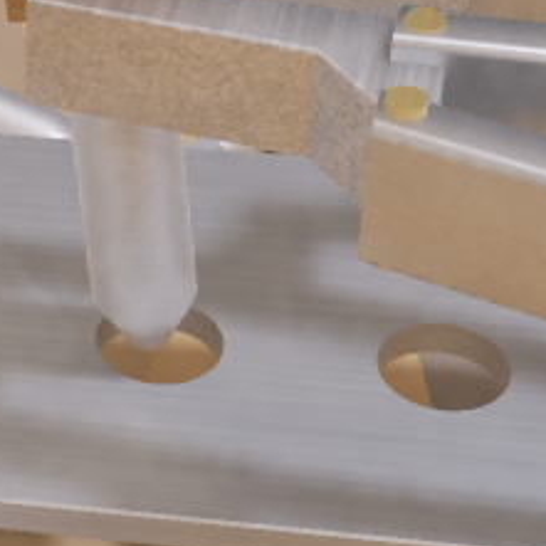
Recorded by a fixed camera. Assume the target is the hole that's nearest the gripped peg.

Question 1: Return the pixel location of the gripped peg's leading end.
(149, 338)
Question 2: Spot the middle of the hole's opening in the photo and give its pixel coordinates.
(159, 341)
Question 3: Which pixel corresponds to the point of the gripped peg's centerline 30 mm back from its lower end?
(129, 158)
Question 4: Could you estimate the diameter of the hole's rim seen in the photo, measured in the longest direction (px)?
128 px
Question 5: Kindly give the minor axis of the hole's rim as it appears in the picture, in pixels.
84 px
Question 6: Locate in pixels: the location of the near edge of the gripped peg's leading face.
(149, 350)
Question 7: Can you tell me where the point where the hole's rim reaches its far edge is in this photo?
(161, 299)
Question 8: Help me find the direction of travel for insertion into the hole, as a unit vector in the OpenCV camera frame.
[0.08, 0.81, 0.58]
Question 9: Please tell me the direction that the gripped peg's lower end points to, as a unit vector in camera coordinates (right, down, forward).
[0.20, 0.82, 0.54]
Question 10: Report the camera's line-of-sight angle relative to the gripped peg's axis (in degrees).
50°
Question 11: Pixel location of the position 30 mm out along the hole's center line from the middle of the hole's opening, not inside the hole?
(169, 166)
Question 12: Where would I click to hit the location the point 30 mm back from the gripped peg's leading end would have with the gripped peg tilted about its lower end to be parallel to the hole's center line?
(159, 162)
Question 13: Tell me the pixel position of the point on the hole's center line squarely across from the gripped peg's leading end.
(159, 333)
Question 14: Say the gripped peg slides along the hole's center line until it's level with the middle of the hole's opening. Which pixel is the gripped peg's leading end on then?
(149, 346)
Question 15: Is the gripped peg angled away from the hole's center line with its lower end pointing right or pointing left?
Right
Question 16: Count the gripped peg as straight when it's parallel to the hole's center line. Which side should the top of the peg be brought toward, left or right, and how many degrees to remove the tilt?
Right, 7°
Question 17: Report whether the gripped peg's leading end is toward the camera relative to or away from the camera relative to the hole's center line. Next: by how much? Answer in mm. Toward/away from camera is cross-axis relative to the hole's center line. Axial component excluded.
Toward, 1.1 mm
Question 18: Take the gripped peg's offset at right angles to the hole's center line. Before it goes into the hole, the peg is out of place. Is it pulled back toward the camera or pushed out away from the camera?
Pulled back
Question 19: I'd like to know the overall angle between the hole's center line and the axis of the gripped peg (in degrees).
7°
